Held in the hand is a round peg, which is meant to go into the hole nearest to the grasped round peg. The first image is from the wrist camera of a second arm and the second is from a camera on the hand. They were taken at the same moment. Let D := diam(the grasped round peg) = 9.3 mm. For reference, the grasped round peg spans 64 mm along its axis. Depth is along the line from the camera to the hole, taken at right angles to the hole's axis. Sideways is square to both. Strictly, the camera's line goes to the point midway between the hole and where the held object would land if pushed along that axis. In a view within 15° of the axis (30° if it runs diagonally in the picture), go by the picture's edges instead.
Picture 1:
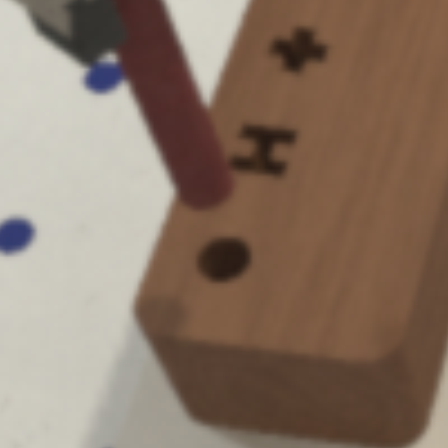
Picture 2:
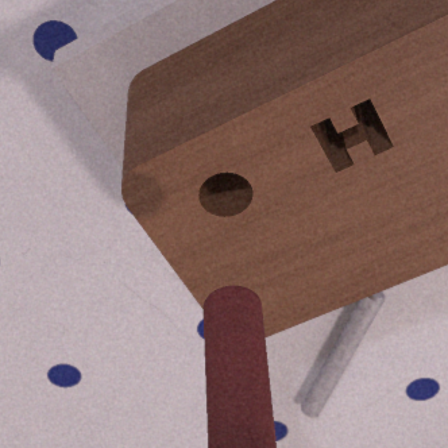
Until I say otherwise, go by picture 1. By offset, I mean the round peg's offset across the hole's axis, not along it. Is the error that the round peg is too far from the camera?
No
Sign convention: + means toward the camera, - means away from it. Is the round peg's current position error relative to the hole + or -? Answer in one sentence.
The error is +.
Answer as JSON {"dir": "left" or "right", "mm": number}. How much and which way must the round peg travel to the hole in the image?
{"dir": "left", "mm": 2}
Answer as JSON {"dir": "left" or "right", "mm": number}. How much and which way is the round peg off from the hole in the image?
{"dir": "right", "mm": 2}
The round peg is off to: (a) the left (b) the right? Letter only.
b
